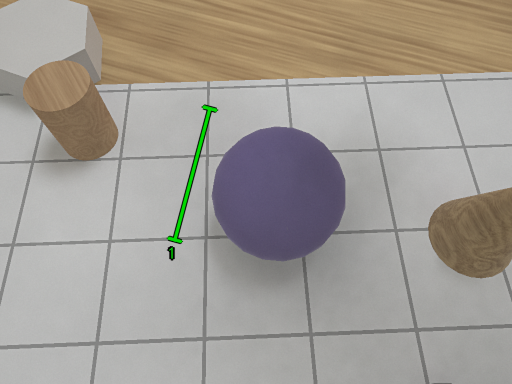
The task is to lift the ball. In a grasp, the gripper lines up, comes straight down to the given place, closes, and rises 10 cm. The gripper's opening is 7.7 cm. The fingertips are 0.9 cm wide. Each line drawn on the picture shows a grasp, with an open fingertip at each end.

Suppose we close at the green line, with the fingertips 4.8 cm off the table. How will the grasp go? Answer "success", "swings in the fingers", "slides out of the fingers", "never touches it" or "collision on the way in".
never touches it
